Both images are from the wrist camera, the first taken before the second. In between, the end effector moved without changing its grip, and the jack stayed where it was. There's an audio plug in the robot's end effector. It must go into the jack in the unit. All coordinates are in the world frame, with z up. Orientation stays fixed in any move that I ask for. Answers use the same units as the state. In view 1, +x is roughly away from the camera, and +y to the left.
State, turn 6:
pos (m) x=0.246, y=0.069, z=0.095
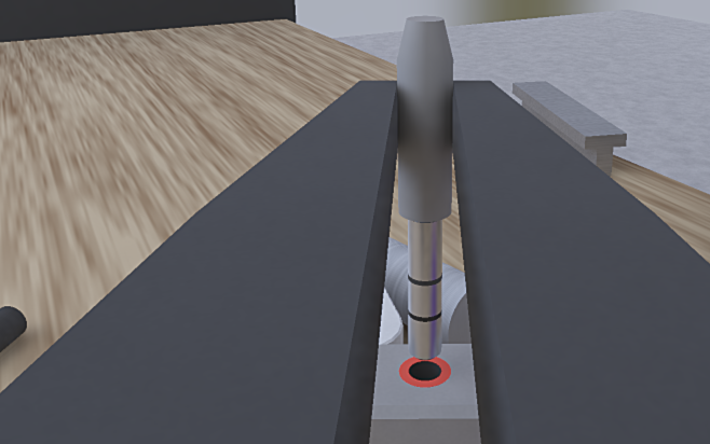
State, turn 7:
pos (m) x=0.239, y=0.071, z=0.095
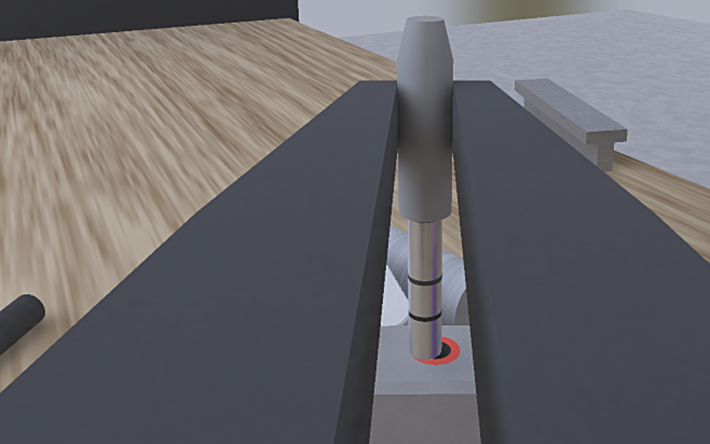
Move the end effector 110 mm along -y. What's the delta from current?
x=0.000, y=-0.110, z=0.000
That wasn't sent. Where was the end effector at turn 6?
x=0.246, y=0.069, z=0.095
